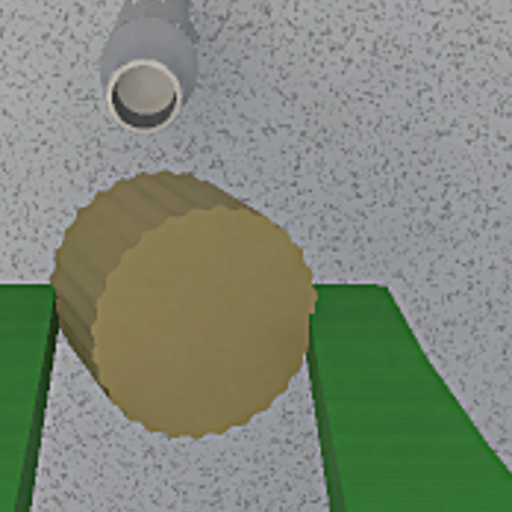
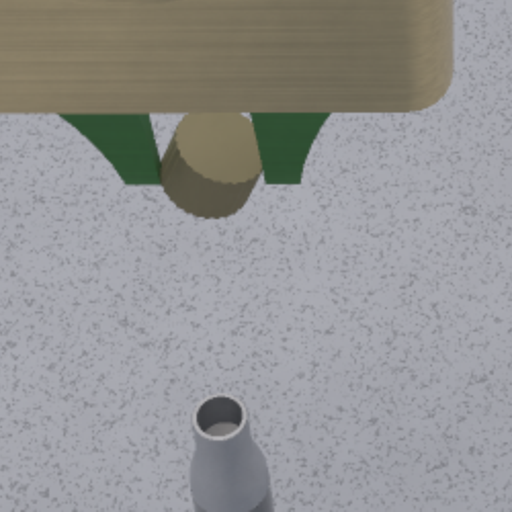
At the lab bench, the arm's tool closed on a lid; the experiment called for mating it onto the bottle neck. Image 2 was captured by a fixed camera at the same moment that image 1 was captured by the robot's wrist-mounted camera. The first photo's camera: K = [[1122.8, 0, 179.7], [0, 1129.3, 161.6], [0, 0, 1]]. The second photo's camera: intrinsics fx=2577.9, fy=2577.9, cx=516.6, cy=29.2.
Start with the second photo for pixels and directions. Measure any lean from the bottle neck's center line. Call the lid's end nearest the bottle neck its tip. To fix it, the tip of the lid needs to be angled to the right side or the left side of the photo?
It needs to be angled to the right side.

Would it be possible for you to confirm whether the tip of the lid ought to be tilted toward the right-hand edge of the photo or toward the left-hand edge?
It ought to be tilted toward the right-hand edge.

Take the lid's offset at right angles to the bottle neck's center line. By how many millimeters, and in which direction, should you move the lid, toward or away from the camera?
1.0 mm toward the camera

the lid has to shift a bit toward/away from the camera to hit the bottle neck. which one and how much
toward, 1.0 mm

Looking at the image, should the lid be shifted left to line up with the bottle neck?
Yes
